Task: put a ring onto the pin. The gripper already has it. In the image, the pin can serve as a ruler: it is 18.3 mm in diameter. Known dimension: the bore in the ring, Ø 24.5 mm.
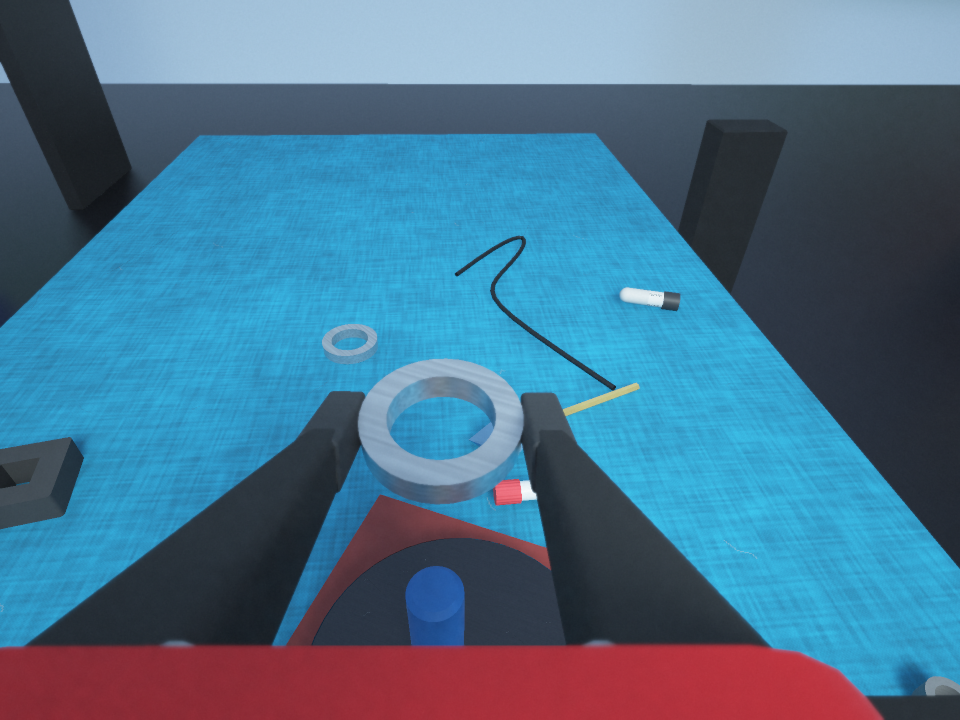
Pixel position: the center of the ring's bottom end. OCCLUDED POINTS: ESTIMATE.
[442, 435]
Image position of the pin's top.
[434, 589]
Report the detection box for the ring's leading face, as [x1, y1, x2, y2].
[362, 379, 520, 505]
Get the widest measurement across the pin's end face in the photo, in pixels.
47
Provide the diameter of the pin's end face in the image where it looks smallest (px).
43
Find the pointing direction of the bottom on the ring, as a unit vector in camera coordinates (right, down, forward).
[-0.02, 0.73, 0.69]
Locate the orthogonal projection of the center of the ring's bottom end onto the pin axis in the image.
[425, 435]
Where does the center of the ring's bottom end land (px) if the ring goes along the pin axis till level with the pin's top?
[447, 589]
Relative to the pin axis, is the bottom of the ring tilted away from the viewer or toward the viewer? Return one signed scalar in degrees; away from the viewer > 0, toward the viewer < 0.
5
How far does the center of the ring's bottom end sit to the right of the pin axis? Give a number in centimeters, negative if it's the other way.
0.39
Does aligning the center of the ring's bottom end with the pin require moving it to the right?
no
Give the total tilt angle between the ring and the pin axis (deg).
5
